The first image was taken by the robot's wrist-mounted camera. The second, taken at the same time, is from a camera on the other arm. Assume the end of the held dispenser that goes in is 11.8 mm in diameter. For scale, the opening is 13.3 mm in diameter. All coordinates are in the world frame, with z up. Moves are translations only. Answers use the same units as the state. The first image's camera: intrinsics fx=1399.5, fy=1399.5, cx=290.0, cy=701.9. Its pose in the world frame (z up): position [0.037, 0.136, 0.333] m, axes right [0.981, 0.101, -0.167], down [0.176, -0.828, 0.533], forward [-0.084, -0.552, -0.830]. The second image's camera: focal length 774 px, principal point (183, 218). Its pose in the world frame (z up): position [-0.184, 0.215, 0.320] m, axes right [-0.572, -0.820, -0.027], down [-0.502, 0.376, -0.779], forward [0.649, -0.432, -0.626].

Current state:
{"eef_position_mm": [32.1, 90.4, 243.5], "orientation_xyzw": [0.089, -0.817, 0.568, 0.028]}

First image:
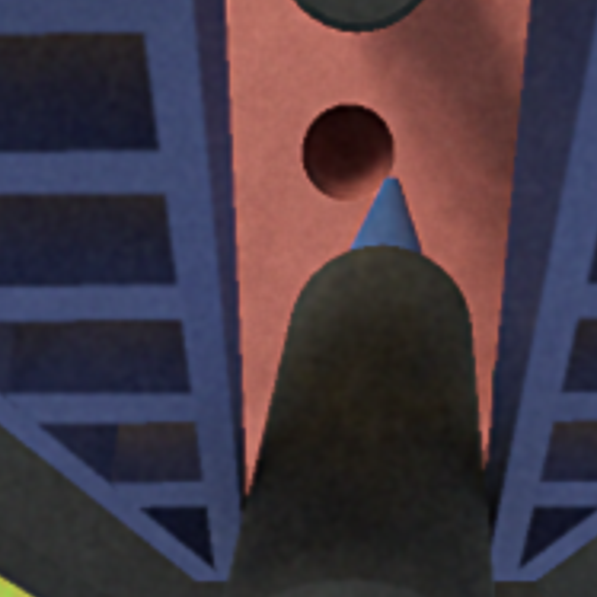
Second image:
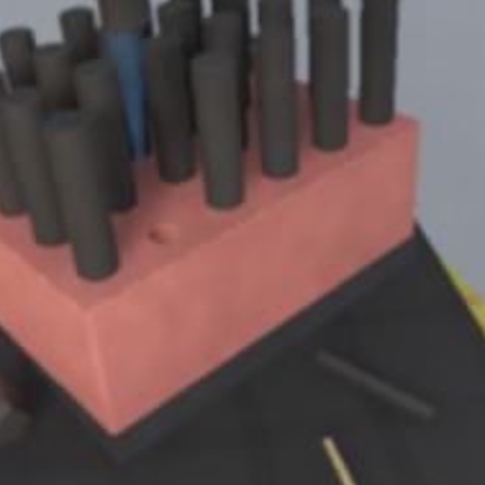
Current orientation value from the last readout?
[0.089, -0.817, 0.568, 0.028]

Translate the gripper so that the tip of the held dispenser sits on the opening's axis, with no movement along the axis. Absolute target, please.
[27.0, 87.2, 244.2]
